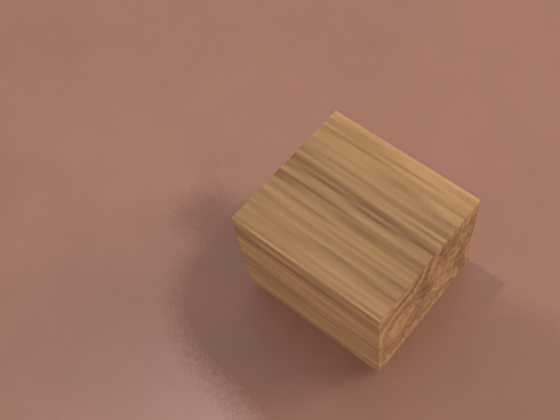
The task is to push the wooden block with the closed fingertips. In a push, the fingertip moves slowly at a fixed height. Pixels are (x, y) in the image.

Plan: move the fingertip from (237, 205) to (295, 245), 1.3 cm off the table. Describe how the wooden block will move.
It slides, and turns counterclockwise by about 10° (seen from above).
